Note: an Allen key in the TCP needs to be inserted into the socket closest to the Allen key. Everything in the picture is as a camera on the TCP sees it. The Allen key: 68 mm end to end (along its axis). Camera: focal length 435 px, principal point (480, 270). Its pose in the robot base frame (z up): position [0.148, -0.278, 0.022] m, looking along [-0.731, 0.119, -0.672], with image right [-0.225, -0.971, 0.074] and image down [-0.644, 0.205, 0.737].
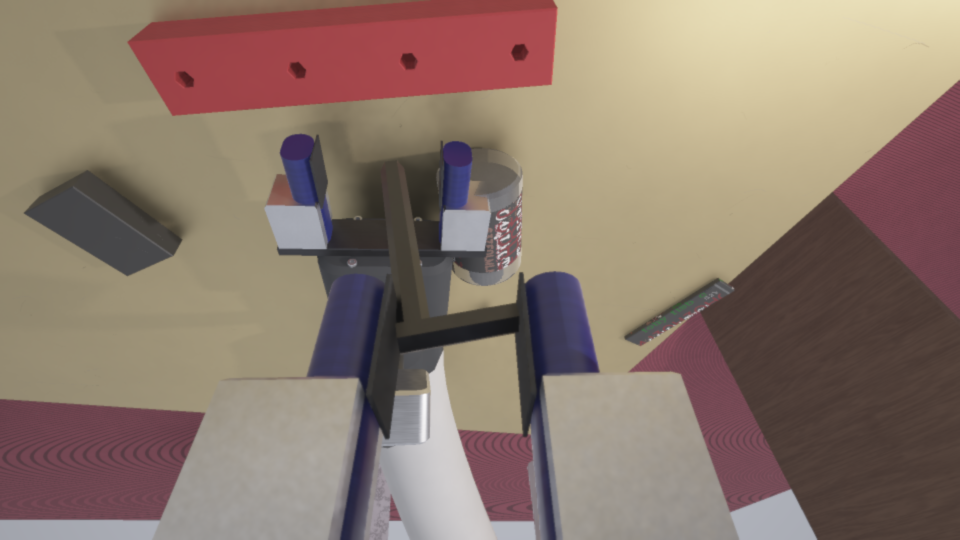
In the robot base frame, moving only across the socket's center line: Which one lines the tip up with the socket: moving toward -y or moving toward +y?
-y
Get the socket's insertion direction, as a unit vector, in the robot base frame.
[0.00, 0.00, -1.00]
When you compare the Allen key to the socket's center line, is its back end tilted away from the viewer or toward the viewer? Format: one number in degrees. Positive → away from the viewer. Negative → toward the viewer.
-3
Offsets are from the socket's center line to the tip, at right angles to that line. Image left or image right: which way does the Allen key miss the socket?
Image left
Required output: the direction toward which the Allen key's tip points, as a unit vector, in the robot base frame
[0.02, 0.14, -0.99]
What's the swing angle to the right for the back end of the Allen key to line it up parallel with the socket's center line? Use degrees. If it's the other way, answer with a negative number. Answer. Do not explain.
-8
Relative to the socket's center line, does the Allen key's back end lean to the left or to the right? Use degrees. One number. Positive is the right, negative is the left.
8
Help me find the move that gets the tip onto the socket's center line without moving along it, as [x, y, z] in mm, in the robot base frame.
[-0.9, -1.8, 0.0]
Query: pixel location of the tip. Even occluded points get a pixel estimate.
(392, 168)
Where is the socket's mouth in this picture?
(408, 61)
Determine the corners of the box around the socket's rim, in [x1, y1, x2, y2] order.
[399, 53, 417, 70]
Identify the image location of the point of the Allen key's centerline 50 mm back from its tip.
(408, 287)
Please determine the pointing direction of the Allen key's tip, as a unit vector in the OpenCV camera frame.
[-0.21, -0.71, 0.67]
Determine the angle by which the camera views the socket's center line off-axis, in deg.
22 degrees
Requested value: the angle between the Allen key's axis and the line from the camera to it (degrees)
33 degrees
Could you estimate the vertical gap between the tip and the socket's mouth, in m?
0.0812 m
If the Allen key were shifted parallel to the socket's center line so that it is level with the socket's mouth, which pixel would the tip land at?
(403, 60)
